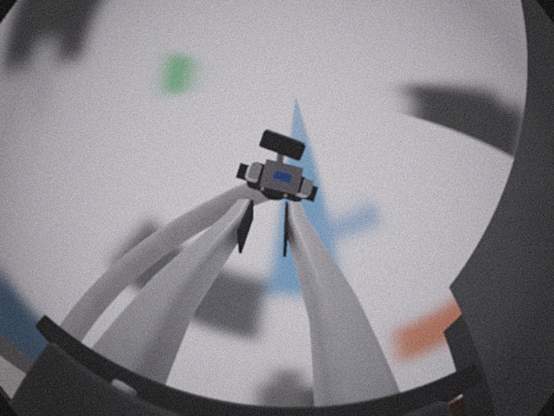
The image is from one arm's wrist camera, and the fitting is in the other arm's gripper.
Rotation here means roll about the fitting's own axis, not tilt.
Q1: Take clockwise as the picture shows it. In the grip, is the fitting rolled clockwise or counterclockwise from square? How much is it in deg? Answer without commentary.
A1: 4 degrees counterclockwise
